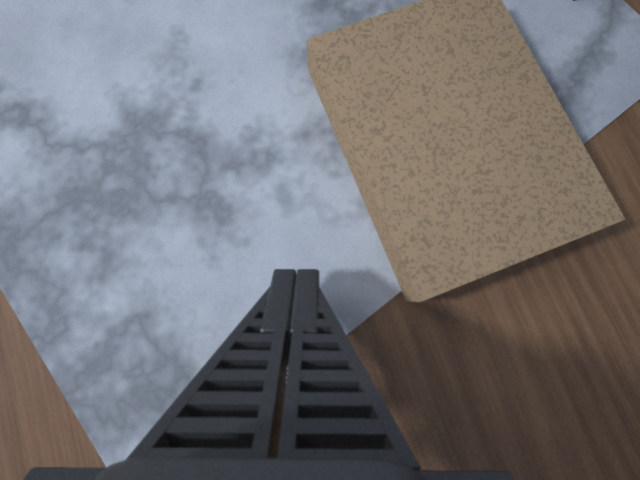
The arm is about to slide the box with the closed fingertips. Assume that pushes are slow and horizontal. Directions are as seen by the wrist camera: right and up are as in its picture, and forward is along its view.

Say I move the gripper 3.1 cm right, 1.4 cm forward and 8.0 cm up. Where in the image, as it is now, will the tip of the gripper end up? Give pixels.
[364, 110]

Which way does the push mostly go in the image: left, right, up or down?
up

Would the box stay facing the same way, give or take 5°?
No.
